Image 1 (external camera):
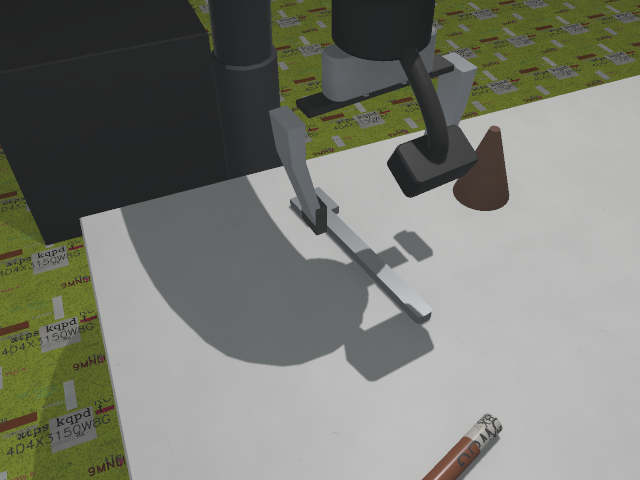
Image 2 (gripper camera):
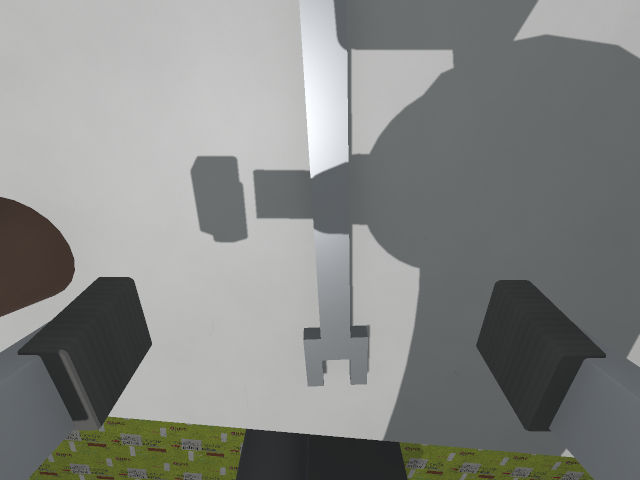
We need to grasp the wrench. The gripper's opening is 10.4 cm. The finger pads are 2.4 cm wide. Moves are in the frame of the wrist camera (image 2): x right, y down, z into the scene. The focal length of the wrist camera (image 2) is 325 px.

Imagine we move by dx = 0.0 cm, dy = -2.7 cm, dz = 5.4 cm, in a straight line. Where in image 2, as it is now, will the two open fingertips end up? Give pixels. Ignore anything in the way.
(205, 229) and (425, 231)

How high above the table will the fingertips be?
0.5 cm

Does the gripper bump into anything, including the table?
No
